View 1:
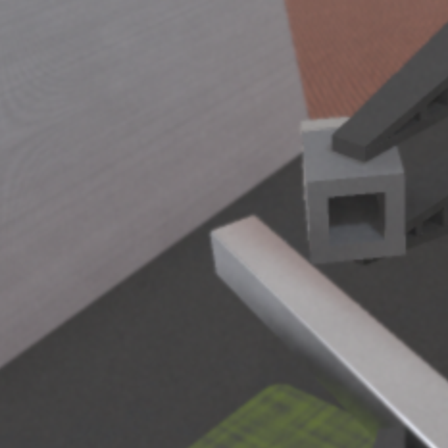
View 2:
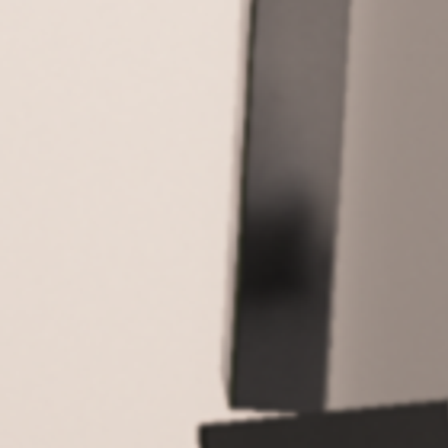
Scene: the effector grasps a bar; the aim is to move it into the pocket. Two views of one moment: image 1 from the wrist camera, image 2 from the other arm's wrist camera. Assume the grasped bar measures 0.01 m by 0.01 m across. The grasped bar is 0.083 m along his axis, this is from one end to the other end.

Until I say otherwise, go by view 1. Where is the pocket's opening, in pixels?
(357, 219)
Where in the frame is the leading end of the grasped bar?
(236, 245)
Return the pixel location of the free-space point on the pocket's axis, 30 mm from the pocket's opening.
(374, 314)
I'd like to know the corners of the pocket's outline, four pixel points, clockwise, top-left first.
(327, 197), (385, 191), (386, 240), (329, 246)
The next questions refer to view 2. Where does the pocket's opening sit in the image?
(315, 413)
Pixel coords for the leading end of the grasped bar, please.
(272, 390)
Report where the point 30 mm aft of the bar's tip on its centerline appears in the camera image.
(289, 94)
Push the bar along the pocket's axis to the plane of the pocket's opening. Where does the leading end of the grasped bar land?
(275, 420)
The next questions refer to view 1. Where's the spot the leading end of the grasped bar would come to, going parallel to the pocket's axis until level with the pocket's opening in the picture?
(236, 237)
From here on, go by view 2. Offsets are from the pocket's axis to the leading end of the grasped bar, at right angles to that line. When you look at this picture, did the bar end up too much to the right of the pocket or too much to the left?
left
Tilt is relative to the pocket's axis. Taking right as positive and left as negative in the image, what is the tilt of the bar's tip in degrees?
-9.2°
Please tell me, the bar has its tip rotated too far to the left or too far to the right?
Too far to the left.
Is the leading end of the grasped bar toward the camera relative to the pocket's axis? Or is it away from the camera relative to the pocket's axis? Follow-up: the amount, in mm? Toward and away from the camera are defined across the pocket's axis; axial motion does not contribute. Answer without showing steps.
Away, 25 mm
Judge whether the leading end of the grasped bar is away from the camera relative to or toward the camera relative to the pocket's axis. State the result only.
Away
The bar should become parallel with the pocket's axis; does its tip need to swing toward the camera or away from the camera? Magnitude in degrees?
Toward, 24.8 deg
